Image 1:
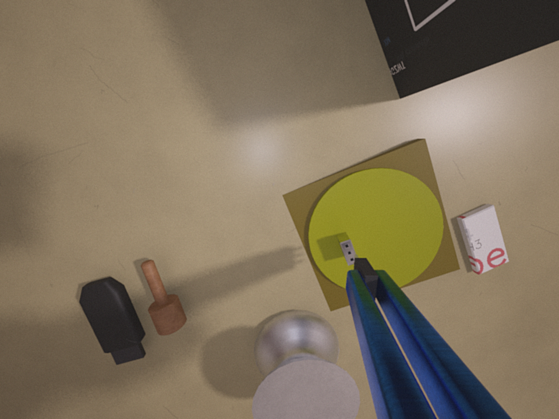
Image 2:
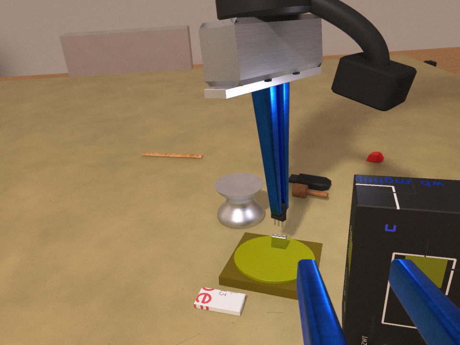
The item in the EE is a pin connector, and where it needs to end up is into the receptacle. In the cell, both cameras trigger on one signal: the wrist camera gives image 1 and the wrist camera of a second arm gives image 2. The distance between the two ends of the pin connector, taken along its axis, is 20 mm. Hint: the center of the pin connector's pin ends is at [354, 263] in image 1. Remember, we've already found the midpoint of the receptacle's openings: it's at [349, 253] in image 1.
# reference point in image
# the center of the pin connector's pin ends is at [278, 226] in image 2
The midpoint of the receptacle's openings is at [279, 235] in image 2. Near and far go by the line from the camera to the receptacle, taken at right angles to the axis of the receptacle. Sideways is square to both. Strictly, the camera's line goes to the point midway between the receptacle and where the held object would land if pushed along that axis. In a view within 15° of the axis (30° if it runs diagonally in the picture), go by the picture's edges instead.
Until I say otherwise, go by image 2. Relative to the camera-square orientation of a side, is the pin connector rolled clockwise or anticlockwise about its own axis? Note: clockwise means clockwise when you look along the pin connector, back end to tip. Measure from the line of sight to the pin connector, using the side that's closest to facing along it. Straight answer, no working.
Clockwise
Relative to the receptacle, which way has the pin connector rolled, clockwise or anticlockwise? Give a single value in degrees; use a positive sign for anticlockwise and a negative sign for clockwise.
-22
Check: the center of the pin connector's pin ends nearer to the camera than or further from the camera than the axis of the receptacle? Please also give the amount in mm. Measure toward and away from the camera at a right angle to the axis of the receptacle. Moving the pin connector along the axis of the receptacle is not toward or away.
0 mm
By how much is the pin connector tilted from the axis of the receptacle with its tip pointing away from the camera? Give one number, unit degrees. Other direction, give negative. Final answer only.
0
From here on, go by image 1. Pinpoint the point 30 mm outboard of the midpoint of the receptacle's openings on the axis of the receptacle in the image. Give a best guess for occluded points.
[369, 290]
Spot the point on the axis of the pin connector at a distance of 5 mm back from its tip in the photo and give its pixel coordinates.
[358, 269]
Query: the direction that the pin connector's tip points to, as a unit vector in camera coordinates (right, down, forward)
[0.02, -0.27, 0.96]
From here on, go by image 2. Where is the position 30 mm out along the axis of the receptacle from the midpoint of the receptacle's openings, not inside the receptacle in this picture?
[279, 201]
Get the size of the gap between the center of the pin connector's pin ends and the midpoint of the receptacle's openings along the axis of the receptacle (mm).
9 mm
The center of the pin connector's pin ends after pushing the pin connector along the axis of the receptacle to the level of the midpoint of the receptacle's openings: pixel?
[278, 235]
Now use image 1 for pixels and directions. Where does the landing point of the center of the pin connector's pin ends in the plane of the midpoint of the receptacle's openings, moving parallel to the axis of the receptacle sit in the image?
[350, 254]
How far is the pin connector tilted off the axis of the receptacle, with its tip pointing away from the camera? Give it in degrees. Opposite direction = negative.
-1
